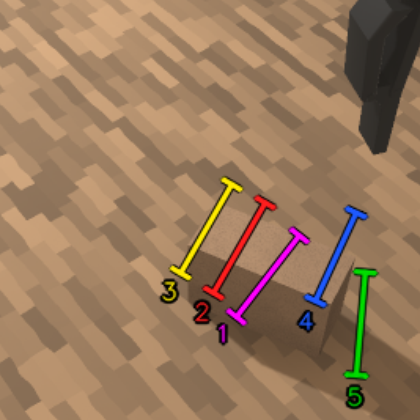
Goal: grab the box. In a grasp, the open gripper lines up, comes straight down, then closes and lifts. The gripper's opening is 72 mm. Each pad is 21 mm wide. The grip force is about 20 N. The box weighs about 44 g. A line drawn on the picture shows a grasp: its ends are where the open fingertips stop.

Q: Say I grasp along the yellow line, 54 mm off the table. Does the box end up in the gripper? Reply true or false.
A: true
